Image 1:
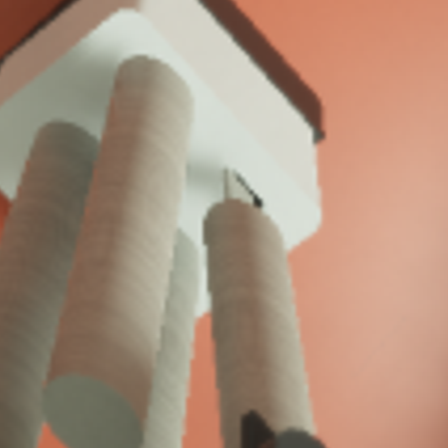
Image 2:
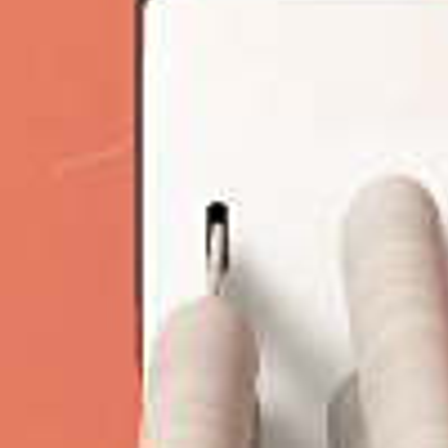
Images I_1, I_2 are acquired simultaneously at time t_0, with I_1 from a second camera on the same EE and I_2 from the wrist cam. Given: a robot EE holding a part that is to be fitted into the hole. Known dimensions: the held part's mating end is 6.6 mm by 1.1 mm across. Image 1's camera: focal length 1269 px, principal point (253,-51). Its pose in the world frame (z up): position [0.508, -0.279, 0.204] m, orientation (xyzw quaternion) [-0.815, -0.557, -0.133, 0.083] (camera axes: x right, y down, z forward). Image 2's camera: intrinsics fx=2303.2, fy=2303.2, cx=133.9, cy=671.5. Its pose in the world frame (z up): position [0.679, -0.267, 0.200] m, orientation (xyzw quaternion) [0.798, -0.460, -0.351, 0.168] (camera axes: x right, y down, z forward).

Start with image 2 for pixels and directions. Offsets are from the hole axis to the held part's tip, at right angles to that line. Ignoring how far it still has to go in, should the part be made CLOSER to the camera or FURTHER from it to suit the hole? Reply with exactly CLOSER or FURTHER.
CLOSER
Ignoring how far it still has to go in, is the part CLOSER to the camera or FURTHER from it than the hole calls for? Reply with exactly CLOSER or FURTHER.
FURTHER
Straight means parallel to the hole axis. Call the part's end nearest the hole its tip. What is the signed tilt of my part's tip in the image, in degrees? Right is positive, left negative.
5°
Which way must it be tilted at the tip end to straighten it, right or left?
left
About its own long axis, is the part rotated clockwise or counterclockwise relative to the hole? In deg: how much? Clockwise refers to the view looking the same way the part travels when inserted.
Clockwise, 3°
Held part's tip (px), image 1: (237,184)
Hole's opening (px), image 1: (244,191)
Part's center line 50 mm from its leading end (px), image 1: (262,388)
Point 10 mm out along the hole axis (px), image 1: (244,226)
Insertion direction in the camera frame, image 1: [0.00, -0.29, 0.96]
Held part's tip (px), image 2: (216,256)
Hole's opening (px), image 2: (217,239)
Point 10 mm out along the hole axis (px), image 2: (220,300)
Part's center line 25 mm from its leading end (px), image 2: (198,417)
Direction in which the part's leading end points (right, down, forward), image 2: [0.09, -0.65, 0.76]
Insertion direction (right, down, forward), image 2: [0.00, -0.65, 0.76]
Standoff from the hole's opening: 0.2 mm
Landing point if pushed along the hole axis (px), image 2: (216,255)
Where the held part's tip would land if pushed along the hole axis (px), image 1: (237,183)
